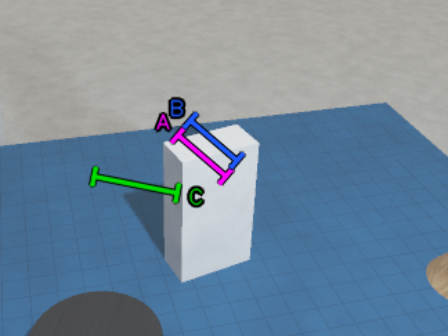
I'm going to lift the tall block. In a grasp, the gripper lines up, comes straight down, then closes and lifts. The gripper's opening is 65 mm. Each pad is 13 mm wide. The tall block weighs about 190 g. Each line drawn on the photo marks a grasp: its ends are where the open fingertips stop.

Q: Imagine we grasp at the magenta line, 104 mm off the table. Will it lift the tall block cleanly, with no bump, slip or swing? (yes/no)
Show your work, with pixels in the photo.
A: Open fingertips: (178, 135) and (225, 176)
Way in: clear.
The fingers overlap it by 5 mm from their tips.
Width at the pads: 31 mm
Once gripped, the pads press on it head-on.
Weight: about 190 g
Center of mass: (208, 204), 11 mm horizontally from the middle of where it's gripped
The pads can hold that.
Answer: yes
